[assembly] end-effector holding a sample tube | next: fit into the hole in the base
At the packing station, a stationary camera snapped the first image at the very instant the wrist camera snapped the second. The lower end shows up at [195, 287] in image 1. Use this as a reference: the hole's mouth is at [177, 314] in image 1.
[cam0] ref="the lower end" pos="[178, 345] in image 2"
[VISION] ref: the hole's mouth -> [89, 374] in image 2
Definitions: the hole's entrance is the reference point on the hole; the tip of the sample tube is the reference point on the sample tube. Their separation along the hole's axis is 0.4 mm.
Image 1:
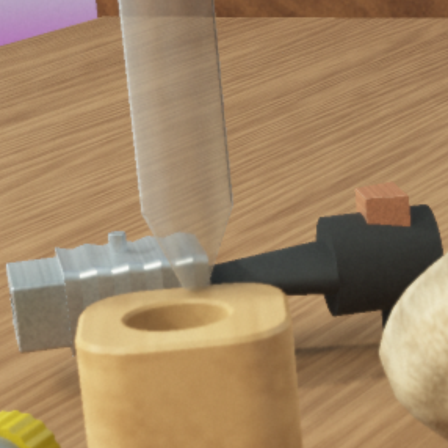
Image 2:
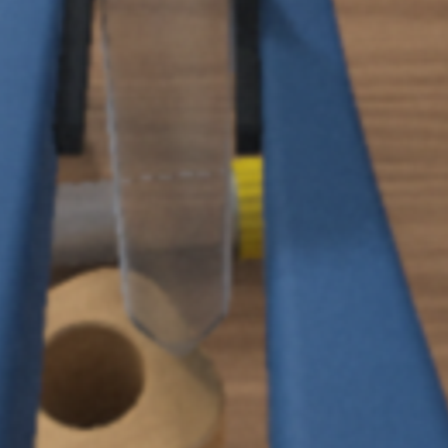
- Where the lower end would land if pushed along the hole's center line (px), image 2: [178, 347]
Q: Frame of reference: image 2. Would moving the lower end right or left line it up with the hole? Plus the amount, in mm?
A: Left, 11.1 mm
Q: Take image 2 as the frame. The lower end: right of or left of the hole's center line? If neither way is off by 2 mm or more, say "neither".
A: Right
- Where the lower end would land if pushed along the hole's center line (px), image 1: [195, 290]
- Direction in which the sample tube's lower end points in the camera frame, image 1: [0.06, 0.96, 0.28]
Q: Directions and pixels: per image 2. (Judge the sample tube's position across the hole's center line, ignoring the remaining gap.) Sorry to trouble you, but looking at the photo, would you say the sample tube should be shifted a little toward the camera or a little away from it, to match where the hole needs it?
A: toward
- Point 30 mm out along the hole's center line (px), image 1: [153, 92]
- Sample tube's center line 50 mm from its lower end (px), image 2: [168, 84]
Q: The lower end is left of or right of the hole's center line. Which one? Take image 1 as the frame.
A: Right
